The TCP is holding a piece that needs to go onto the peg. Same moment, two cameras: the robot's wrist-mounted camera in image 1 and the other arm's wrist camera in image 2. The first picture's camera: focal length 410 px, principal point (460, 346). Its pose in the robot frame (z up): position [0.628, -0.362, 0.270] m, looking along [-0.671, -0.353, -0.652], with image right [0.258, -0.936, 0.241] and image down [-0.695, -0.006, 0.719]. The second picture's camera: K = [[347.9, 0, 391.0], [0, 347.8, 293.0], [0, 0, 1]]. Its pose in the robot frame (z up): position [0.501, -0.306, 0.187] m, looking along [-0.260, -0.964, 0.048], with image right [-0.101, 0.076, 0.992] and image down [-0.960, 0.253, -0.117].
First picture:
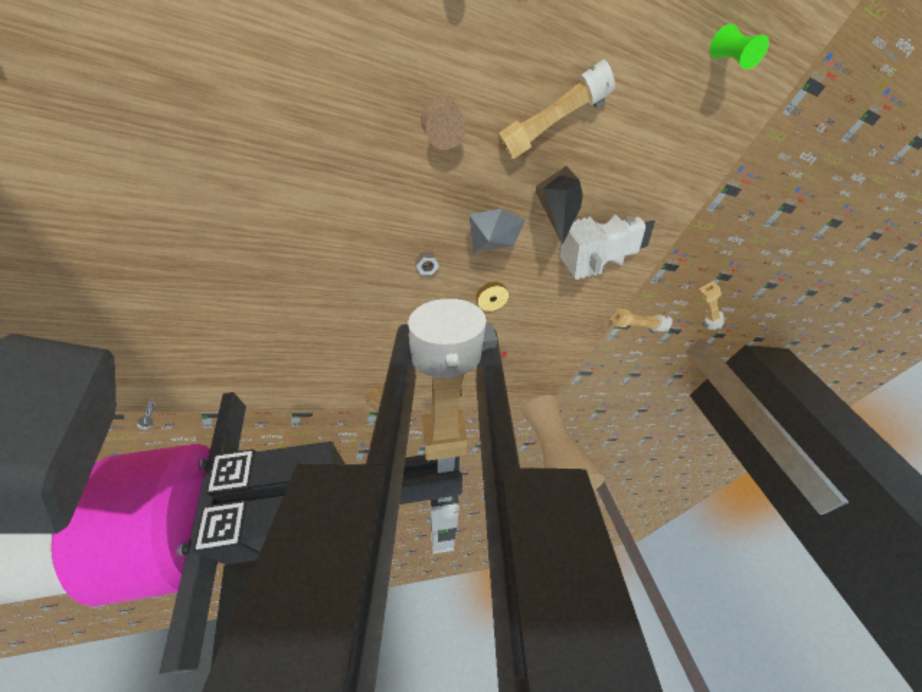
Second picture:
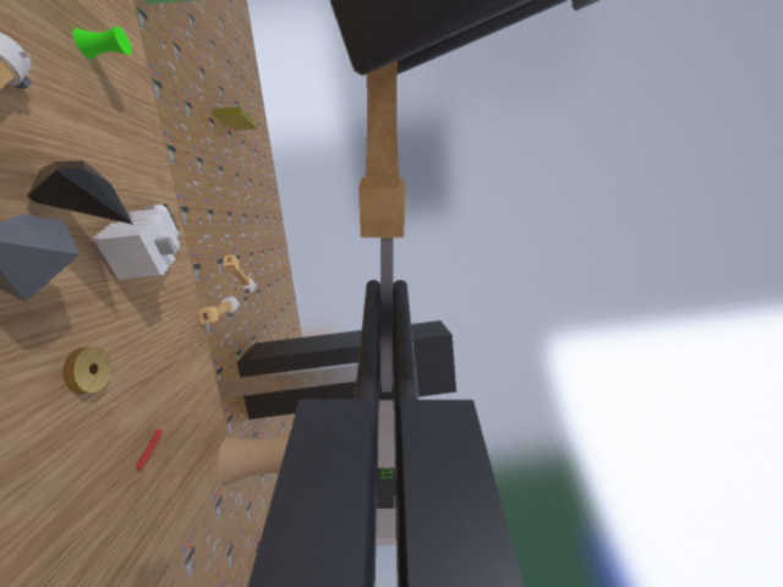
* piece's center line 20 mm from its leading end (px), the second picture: (382, 159)
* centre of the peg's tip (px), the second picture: (387, 237)
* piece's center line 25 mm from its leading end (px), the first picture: (444, 412)
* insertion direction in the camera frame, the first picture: [-0.04, 0.61, 0.79]
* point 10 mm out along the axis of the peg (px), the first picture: (446, 437)
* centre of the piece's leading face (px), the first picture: (444, 443)
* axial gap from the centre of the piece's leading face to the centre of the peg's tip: 2.6 mm
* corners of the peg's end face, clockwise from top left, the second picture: (380, 233), (393, 233), (393, 241), (380, 240)
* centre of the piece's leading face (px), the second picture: (382, 229)
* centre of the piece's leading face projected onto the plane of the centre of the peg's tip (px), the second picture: (382, 237)
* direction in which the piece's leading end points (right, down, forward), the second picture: [-0.01, 0.88, 0.48]
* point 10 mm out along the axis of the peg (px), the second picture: (387, 204)
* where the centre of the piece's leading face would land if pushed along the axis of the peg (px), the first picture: (443, 445)
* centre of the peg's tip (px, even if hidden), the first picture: (446, 448)
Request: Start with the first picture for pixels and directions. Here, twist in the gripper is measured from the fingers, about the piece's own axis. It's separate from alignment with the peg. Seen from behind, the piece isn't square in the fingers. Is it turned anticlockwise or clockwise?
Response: anticlockwise
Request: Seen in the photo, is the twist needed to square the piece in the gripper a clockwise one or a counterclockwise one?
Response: It's a clockwise twist.
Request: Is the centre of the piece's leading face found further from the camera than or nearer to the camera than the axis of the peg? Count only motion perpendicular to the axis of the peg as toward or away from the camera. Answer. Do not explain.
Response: further
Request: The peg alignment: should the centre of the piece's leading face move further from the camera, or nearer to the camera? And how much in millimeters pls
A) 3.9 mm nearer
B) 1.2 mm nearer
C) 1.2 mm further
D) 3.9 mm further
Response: B
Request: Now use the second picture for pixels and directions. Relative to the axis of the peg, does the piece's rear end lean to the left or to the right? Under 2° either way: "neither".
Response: neither
